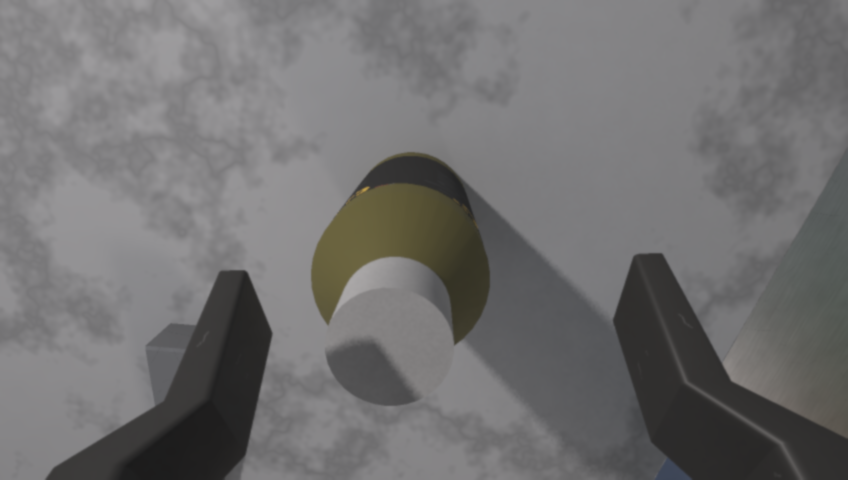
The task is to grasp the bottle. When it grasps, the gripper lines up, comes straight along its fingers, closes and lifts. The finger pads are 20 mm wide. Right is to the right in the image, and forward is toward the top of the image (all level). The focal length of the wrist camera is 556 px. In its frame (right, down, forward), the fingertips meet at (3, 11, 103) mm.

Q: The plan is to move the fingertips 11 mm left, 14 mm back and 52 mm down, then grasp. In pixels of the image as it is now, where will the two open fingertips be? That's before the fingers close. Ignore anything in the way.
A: (281, 283) and (517, 273)

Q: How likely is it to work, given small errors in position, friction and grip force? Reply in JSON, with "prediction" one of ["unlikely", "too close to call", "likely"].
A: {"prediction": "likely"}

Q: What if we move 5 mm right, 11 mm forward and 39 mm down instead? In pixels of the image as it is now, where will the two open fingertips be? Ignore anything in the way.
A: (324, 205) and (594, 193)

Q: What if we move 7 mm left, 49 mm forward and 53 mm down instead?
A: (279, 48) and (542, 35)
